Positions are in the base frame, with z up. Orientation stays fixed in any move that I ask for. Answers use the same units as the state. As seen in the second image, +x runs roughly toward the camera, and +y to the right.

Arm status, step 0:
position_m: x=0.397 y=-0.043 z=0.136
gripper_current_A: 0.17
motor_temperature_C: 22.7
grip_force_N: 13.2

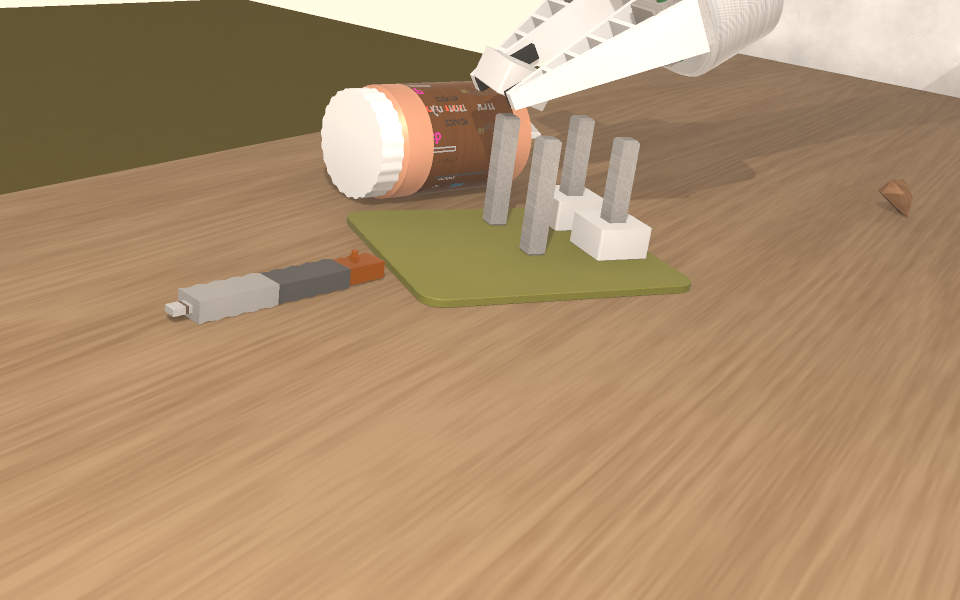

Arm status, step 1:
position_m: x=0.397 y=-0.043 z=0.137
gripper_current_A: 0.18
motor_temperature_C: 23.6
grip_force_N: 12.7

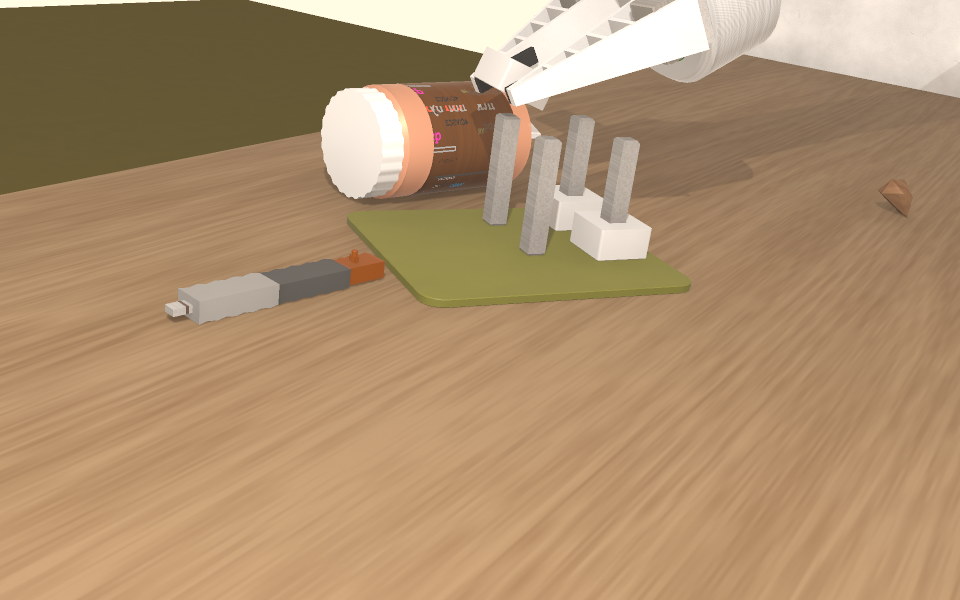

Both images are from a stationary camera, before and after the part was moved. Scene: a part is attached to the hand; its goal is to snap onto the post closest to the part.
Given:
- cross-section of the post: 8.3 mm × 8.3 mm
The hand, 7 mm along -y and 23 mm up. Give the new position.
x=0.397 y=-0.050 z=0.160

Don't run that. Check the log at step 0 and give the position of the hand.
x=0.397 y=-0.043 z=0.136

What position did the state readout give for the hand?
x=0.397 y=-0.043 z=0.137

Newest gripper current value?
0.18 A
